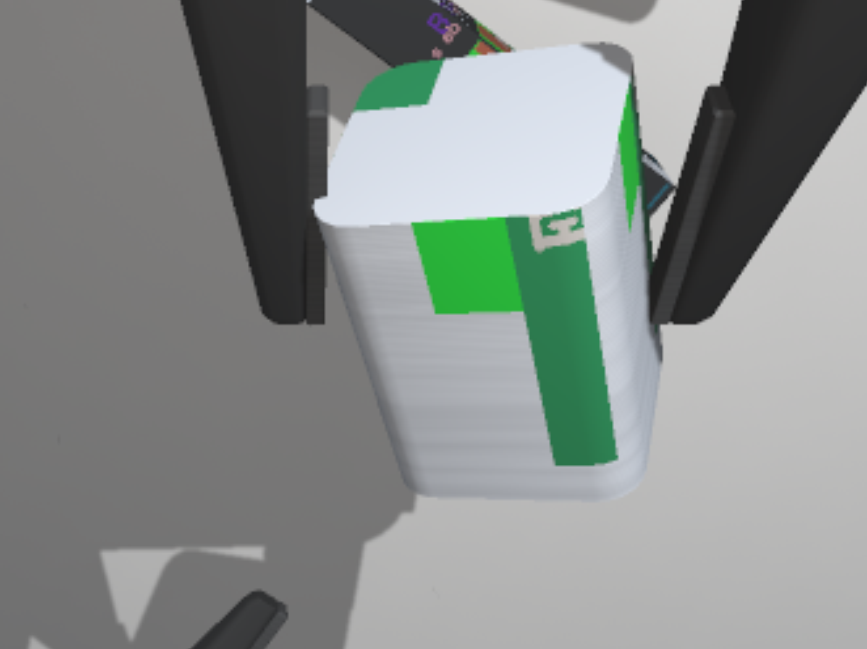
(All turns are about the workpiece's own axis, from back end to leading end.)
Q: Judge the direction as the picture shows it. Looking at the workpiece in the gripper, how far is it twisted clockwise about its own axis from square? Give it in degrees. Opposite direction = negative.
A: +16.4

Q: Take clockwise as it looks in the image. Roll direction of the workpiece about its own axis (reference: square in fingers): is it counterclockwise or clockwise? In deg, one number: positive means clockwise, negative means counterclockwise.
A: +16.4
